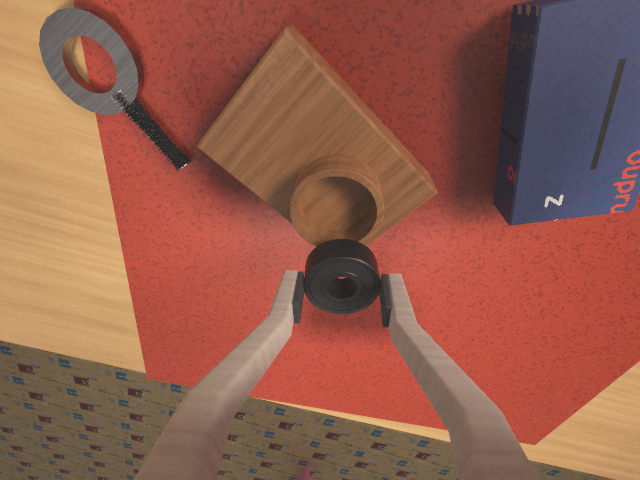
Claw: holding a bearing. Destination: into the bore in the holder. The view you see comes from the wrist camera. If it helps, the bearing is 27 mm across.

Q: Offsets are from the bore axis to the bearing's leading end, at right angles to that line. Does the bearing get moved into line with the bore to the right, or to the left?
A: left

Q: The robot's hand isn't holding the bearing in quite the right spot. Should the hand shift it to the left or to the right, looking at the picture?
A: It should shift it to the left.

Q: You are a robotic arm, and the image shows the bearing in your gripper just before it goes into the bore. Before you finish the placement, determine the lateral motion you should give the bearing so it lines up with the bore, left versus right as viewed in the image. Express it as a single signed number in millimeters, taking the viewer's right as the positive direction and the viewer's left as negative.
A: -2.6 mm

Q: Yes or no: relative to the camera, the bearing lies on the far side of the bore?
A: Yes

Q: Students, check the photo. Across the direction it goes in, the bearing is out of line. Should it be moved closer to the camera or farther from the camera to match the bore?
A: Closer

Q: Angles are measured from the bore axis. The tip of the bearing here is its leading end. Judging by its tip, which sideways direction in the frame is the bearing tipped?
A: Left

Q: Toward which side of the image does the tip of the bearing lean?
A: Left

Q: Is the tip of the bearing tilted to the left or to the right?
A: The tip is tilted to the left.
